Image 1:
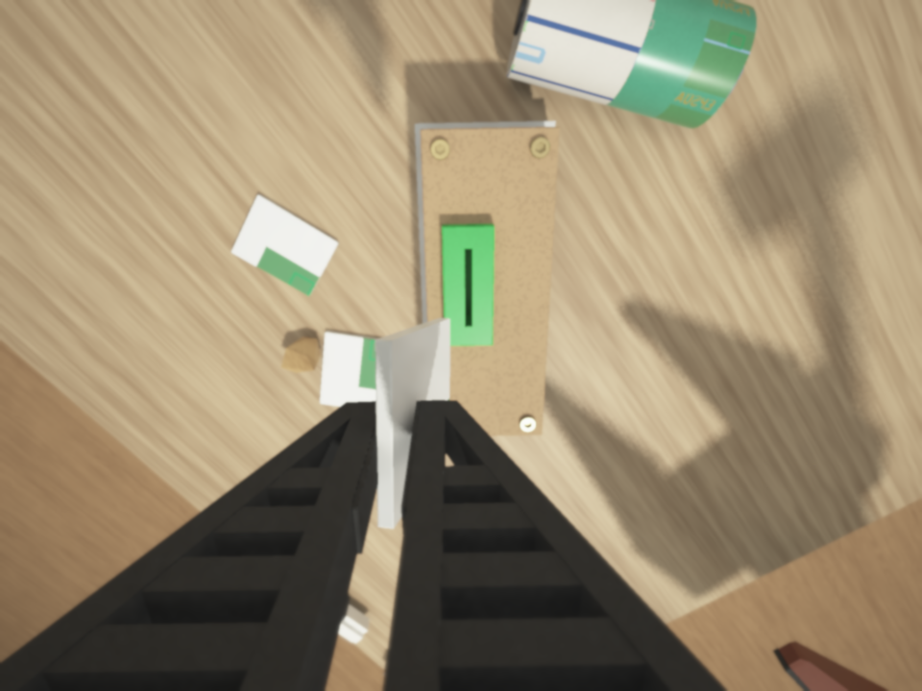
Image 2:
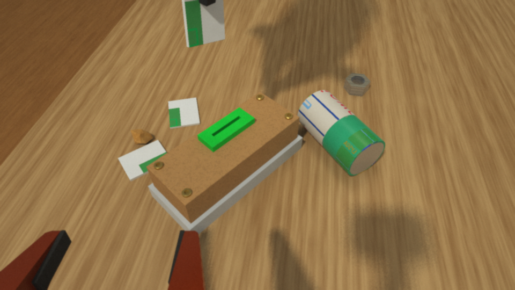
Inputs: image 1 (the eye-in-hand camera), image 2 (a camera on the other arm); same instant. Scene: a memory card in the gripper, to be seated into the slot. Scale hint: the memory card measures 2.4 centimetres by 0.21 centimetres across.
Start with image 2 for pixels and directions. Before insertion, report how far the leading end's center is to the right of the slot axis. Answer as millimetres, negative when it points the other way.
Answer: -6.1
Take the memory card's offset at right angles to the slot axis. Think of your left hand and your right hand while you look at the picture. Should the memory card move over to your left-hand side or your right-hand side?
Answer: It should move over to the right-hand side.
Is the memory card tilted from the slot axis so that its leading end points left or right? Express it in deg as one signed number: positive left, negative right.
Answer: 3
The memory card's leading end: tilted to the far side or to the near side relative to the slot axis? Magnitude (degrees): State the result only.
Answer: 18 degrees to the near side
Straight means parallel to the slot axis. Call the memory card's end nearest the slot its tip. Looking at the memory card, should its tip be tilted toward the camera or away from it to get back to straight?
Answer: away
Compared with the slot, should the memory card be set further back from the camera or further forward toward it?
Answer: Further forward
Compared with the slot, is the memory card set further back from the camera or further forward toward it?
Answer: Further back
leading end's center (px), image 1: [444, 382]
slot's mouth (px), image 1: [468, 288]
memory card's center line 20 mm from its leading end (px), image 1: [412, 410]
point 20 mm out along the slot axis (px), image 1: [471, 307]
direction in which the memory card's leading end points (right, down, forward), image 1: [0.22, -0.14, 0.97]
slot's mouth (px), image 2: [226, 125]
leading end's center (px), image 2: [206, 43]
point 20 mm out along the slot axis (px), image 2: [224, 103]
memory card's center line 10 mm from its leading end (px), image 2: [205, 23]
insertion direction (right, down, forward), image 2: [-0.01, 0.66, 0.75]
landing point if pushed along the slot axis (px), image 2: [217, 122]
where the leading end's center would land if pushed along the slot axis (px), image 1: [447, 297]
